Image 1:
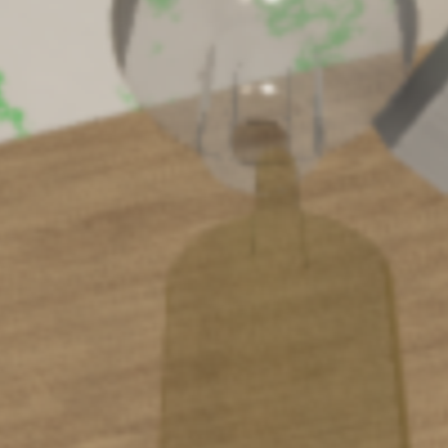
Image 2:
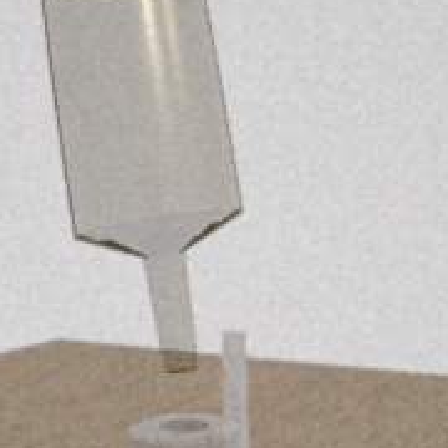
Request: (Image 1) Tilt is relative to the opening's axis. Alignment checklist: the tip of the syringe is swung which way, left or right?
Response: left
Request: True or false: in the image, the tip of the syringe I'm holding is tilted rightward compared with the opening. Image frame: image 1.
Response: False
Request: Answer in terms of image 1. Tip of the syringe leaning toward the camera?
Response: Yes
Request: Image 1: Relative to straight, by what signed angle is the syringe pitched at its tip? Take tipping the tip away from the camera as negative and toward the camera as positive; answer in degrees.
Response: +9°
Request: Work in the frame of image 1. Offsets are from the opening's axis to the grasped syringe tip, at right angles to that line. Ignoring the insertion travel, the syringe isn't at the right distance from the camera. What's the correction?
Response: Move it farther from the camera.
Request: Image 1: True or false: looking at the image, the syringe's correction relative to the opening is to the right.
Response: False
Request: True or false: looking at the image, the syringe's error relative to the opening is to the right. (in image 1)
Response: True
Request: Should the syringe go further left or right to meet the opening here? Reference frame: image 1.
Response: left
